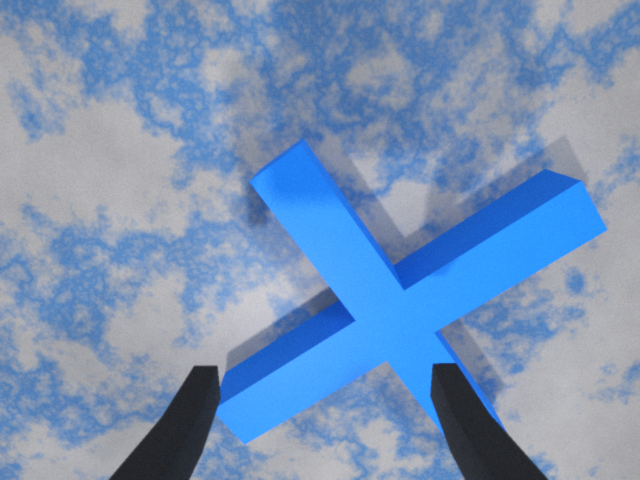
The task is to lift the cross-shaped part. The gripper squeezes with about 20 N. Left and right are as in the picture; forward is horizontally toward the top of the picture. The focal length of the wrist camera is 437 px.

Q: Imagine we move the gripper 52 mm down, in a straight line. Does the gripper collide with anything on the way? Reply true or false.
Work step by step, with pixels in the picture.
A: Path of the gripper's tip: (325, 381) to (324, 301)
Height above the table: 68 mm to 17 mm
After 43 mm, a finger hits the cross-shaped part at (405, 297).
Answer: true
